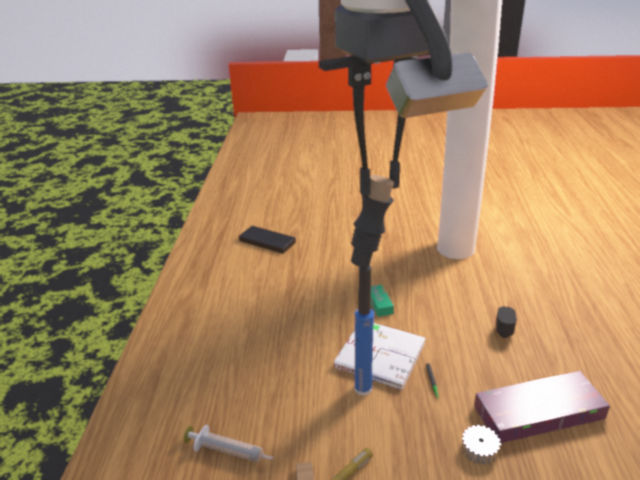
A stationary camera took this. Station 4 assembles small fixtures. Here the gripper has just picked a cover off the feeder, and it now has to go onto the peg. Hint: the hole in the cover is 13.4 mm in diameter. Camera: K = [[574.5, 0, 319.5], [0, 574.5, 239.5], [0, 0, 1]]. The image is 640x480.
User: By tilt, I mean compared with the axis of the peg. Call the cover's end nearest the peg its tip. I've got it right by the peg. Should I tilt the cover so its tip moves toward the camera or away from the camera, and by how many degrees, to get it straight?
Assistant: Tip away from the camera, 9°
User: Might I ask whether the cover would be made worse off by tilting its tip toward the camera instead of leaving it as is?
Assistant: Yes
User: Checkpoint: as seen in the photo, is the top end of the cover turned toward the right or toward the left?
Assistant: right
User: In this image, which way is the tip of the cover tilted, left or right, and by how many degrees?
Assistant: Left, 13 degrees
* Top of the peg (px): (365, 266)
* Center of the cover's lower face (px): (360, 262)
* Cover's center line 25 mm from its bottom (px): (366, 239)
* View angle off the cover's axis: 65 deg
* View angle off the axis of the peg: 56 deg
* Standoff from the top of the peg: 5 mm
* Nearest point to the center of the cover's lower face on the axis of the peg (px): (365, 261)
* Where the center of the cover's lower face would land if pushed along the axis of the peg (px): (360, 267)
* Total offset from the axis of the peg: 5 mm
